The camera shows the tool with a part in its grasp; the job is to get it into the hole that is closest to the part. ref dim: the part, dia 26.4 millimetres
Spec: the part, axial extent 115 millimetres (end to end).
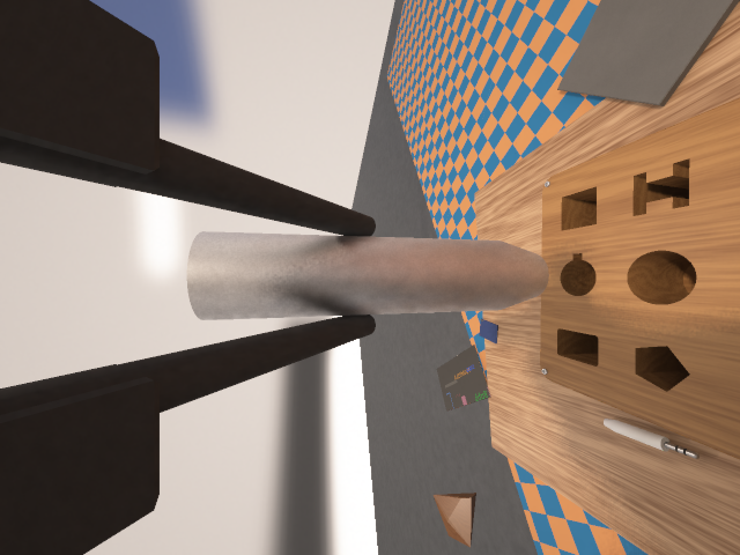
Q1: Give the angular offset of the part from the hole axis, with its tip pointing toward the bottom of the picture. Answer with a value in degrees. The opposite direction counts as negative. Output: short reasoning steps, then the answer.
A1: Tip at [529, 275]
50 mm back along its center line: [409, 275]
If it were straight, that would be at [410, 271]
The difference has a component of 4.3 px toward the bottom of the picture
At about 2.84 px/mm, that's 4.3 / 2.84 = 1.5 mm
Its tail end leans asin(1.5 / 50) = 2° that way, so its tip points toward the top of the picture
Answer: -2
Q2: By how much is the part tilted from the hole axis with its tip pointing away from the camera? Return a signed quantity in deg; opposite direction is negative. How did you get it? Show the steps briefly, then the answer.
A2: If it were straight, the part would be seen about 46° from end-on
It's seen about 47° from end-on
Its tail end leans 47 - 46 = 1° further from the camera, so its tip points nearer to the camera
Answer: -1
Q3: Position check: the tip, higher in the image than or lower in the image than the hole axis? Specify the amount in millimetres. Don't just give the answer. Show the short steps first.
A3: Tip at [529, 275], hole at [658, 277]
Gap along the axis ≈ 82.5 mm
Pushed straight in, it lands at [677, 280]
Its miss has a component of 2.0 px toward the bottom of the picture
Scale that way ≈ 2.1 px/mm
Offset = 2.0 / 2.1 = 1.0 mm
Answer: Lower, 1.0 mm
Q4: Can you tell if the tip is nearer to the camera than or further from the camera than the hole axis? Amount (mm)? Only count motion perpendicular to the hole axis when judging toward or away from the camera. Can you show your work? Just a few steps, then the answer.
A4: Tip at [529, 275], hole at [658, 277]
Gap along the axis ≈ 82.5 mm
Pushed straight in, it lands at [677, 280]
Its miss has a component of 19.6 px nearer to the camera
Scale that way ≈ 2.73 px/mm
Offset = 19.6 / 2.73 = 7.2 mm
Answer: Nearer, 7.2 mm
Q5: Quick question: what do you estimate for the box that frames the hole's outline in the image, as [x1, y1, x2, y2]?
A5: [627, 250, 696, 304]
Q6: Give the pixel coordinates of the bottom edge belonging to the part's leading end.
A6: [528, 297]
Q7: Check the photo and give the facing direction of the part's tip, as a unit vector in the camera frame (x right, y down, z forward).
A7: [0.98, 0.00, 0.22]
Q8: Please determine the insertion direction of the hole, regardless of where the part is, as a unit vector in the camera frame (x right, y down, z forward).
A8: [0.97, 0.03, 0.23]
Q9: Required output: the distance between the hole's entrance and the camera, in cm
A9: 19.4 cm
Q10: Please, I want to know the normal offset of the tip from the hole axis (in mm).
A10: 7.2 mm
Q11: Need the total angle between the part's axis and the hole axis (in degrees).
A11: 2°
